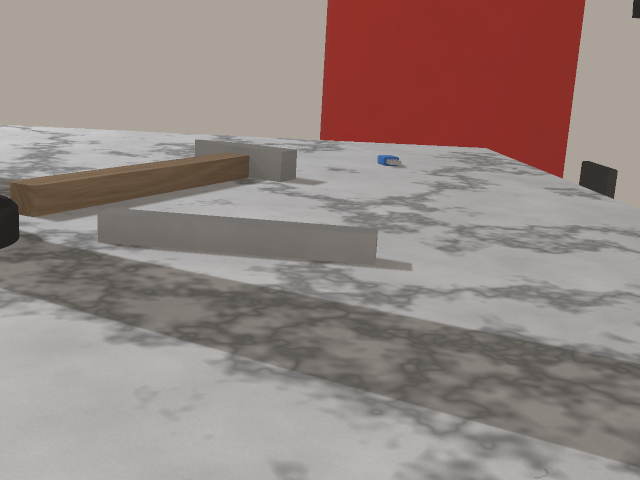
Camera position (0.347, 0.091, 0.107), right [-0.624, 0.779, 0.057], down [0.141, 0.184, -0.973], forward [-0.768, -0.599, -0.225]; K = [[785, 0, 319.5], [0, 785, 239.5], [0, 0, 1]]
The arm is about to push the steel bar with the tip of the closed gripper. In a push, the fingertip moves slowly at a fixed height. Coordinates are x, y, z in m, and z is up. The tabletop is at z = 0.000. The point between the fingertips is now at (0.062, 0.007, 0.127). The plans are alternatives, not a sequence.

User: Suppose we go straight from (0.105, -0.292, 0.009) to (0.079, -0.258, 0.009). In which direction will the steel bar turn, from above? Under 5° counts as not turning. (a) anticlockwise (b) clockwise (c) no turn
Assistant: c

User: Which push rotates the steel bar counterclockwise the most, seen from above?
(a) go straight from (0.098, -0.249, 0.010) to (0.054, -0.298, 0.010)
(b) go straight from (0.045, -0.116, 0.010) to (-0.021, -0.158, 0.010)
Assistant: (b)
